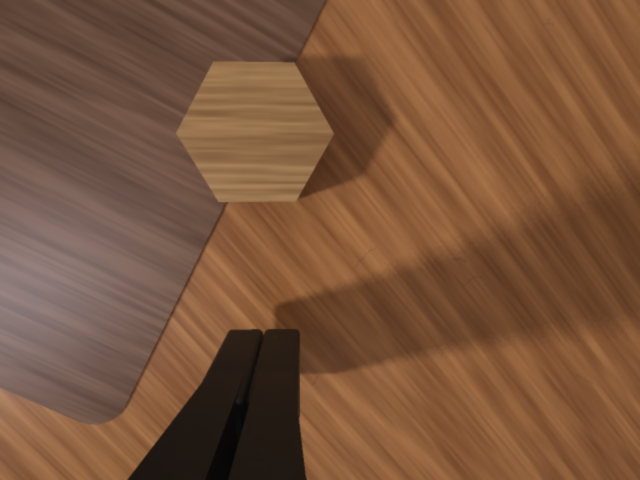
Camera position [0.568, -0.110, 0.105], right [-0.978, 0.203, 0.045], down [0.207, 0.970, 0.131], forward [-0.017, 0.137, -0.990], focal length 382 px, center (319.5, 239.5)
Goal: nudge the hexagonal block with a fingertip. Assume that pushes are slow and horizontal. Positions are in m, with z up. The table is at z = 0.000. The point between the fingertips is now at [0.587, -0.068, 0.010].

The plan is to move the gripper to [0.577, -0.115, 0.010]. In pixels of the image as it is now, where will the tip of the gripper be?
[262, 178]

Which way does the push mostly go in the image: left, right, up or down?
up

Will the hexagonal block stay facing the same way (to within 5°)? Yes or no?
Yes

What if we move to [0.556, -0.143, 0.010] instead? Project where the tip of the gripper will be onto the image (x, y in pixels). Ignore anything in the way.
[325, 44]
